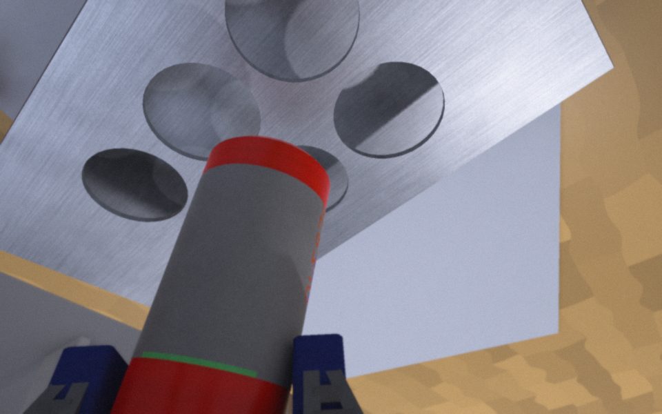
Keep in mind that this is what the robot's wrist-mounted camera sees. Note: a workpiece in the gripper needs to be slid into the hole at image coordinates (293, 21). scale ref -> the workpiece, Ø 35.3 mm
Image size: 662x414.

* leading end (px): [271, 170]
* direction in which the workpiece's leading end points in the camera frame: [0.16, -0.85, 0.49]
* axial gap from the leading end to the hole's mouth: 32 mm
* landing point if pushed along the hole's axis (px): [275, 111]
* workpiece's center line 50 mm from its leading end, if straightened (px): [260, 327]

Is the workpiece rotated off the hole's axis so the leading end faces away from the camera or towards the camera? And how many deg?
towards, 16.5 degrees

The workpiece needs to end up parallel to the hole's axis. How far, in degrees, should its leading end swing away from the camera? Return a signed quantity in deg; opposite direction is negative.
16.5

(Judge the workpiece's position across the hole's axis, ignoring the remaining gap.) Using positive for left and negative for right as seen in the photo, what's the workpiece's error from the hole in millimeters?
+4 mm

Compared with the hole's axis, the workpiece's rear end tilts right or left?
left

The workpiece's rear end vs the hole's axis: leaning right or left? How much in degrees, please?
left, 10.1 degrees

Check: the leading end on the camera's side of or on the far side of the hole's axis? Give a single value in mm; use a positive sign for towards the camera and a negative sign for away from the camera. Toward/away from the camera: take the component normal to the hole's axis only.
-31
